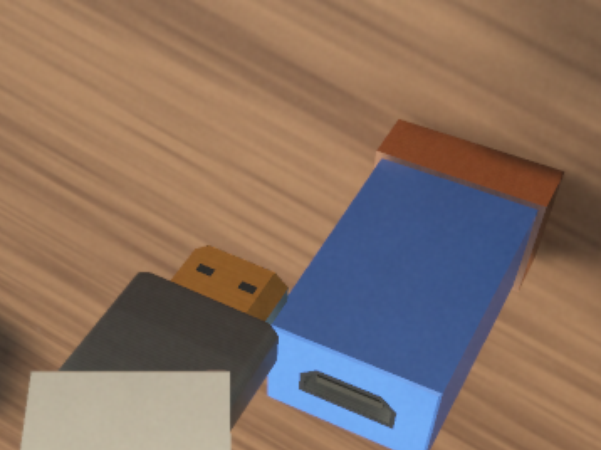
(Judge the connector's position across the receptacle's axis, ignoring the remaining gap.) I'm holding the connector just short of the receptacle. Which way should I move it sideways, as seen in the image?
Right.
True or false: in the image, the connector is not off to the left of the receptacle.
False
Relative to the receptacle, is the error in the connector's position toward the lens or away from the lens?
Toward the lens
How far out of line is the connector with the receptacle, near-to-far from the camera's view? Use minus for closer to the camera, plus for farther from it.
-21 mm
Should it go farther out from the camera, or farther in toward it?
Farther out from the camera, 21 mm.
